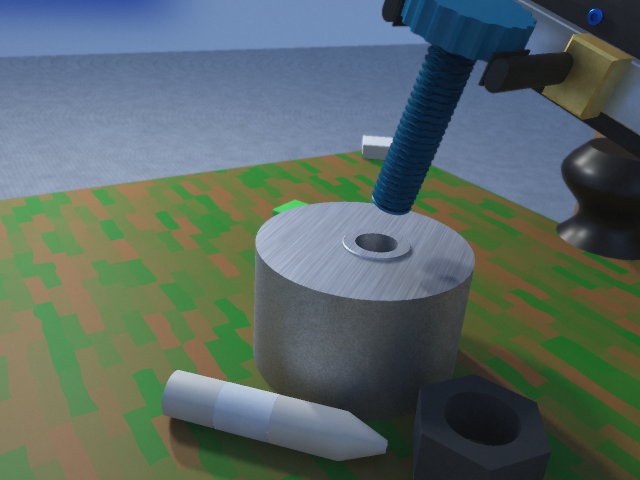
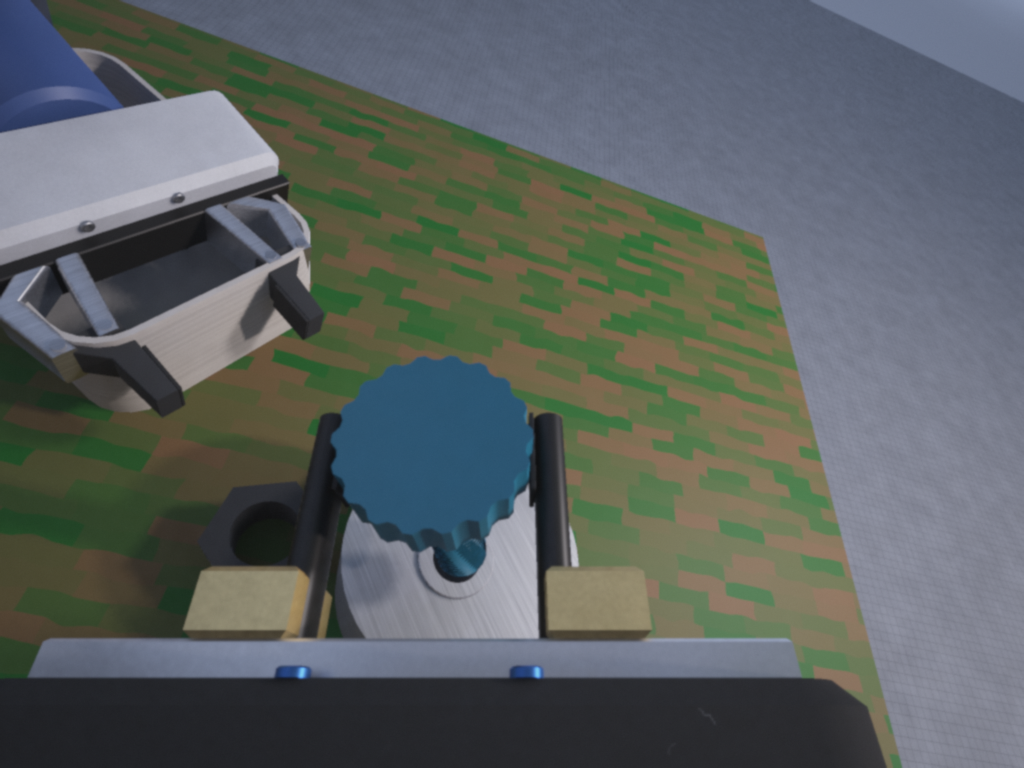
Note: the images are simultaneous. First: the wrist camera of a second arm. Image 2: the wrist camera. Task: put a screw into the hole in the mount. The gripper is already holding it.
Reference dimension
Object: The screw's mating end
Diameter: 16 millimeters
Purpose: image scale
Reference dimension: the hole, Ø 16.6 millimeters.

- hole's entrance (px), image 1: (376, 242)
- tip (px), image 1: (390, 202)
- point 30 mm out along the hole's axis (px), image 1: (385, 168)
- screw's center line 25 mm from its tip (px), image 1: (414, 146)
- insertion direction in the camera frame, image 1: [-0.06, 0.90, 0.43]
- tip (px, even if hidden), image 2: (461, 551)
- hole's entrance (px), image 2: (457, 557)
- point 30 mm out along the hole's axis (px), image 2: (479, 530)
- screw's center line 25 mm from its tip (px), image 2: (455, 525)
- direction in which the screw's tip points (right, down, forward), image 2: [0.00, 0.55, 0.84]
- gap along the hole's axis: 16.6 mm
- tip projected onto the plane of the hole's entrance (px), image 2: (450, 565)
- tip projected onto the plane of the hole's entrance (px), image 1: (385, 242)

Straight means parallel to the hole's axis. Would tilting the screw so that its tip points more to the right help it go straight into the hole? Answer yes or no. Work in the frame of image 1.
yes

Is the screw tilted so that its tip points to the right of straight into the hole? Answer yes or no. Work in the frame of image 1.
no

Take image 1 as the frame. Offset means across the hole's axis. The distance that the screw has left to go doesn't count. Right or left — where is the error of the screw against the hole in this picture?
Right

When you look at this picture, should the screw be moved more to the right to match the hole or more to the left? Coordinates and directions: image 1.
left

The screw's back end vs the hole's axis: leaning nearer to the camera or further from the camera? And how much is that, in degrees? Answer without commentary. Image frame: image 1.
12° nearer

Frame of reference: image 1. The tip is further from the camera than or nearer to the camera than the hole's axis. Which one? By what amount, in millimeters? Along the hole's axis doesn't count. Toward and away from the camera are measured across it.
0.6 mm further

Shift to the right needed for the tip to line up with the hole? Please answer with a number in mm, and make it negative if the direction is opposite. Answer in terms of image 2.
2.2

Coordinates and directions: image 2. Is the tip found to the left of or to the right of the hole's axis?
left
